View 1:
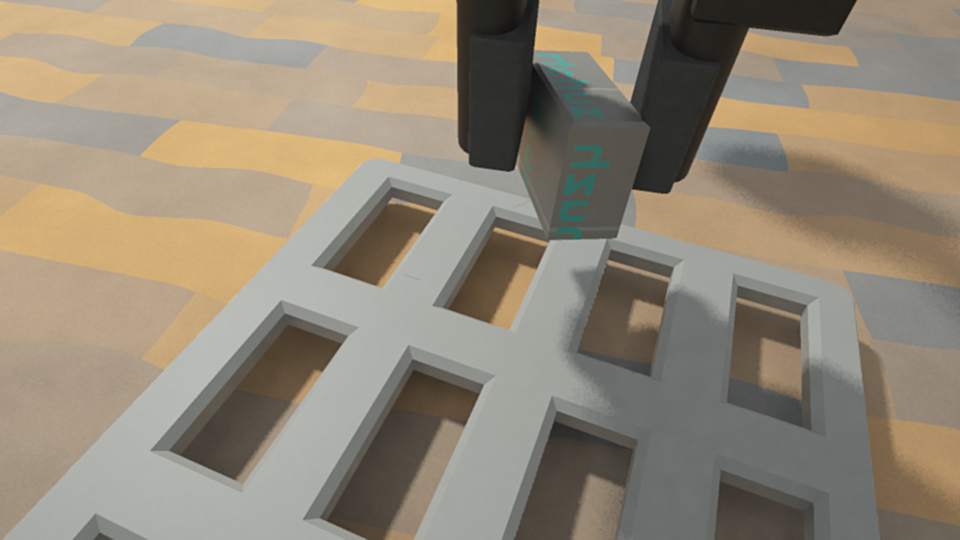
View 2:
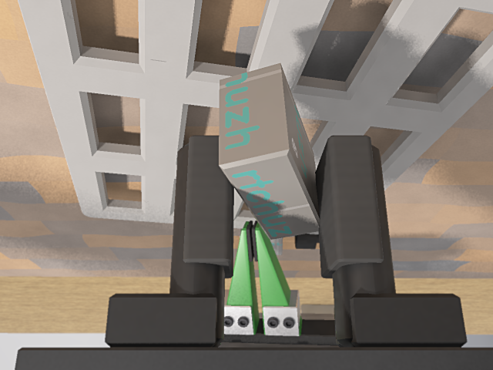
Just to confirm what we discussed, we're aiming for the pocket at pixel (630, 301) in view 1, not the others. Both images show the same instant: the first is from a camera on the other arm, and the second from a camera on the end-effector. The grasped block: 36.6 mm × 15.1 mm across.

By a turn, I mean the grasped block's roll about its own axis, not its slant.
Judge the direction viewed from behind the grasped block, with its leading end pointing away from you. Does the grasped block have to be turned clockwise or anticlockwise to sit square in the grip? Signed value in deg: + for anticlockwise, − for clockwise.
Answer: -19
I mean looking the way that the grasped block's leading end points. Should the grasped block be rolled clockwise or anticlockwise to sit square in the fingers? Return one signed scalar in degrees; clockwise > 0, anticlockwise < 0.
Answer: 19
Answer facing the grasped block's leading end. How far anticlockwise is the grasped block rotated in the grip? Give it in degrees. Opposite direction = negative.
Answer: -19
